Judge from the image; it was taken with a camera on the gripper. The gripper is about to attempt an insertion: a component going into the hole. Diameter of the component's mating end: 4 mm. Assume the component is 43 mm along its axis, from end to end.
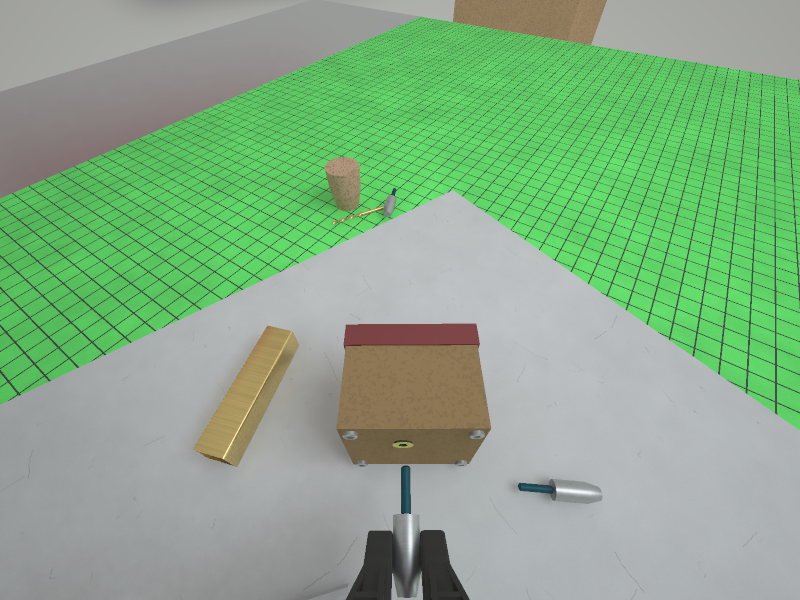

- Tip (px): [405, 466]
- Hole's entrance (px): [402, 445]
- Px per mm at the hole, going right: 2.1
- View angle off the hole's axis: 75 deg
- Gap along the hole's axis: 0.0118 m
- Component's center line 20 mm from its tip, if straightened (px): [406, 521]
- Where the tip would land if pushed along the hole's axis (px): [405, 438]
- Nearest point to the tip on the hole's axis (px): [403, 472]
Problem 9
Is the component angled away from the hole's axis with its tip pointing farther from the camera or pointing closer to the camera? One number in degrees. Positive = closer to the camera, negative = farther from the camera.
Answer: 0
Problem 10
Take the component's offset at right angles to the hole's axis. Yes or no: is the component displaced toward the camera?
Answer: Yes
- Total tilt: 0 deg
